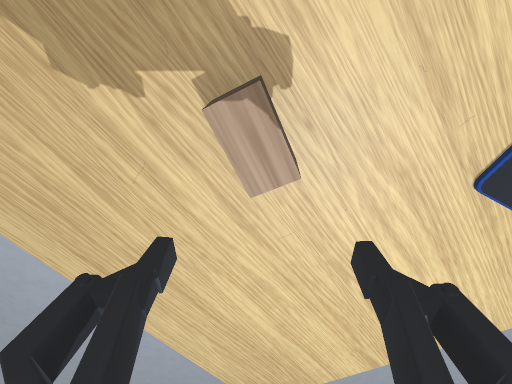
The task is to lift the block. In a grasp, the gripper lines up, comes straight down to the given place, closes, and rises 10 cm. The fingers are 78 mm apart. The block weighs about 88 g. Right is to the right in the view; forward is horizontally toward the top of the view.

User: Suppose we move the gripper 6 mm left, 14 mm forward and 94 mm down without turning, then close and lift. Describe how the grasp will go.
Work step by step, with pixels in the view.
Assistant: Open fingertips: (203, 146) and (309, 147)
Their height above the table: 43 mm
Way in: clear.
Between the pads: nothing. They close 2 mm short of it.
Answer: The fingers miss it, and close on air.

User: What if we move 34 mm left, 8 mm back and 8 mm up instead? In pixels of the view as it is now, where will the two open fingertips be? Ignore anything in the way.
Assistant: (95, 271) and (274, 275)

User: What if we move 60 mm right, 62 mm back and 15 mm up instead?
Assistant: (302, 363) and (459, 369)
